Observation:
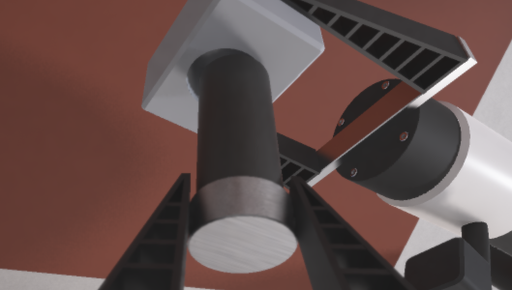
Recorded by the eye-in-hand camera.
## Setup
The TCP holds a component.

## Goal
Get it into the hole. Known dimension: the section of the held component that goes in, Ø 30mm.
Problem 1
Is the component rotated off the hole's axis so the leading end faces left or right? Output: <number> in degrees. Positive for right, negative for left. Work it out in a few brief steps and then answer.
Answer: Leading end at [234, 81]
50 mm back along its center line: [238, 169]
If it were straight, that would be at [237, 171]
The difference has a component of 1.4 px right
At about 2.8 px/mm, that's 1.4 / 2.8 = 0.5 mm
Its rear end leans asin(0.5 / 50) = 1° that way, so its leading end points left
Final answer: -1
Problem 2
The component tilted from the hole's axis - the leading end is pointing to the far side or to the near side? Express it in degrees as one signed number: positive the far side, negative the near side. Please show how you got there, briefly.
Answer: If it were straight, the component would be seen about 39° from end-on
It's seen about 38° from end-on
Its rear end leans 39 - 38 = 1° to the near side, so its leading end points to the far side
Final answer: 1
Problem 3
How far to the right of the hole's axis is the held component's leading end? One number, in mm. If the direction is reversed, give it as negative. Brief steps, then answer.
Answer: Leading end at [234, 81], hole at [225, 81]
Gap along the axis ≈ 3.1 mm
Pushed straight in, it lands at [233, 77]
Its miss has a component of 8.9 px right
Scale that way ≈ 2.31 px/mm
Offset = 8.9 / 2.31 = 3.9 mm
Final answer: 3.9
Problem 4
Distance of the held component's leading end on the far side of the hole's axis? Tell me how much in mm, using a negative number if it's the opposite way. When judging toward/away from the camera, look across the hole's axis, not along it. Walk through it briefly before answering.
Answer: Leading end at [234, 81], hole at [225, 81]
Gap along the axis ≈ 3.1 mm
Pushed straight in, it lands at [233, 77]
Its miss has a component of 3.7 px to the near side
Scale that way ≈ 1.84 px/mm
Offset = 3.7 / 1.84 = 2.0 mm
Final answer: -2.0
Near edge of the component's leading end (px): [233, 55]
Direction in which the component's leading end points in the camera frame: [0.00, -0.77, 0.64]
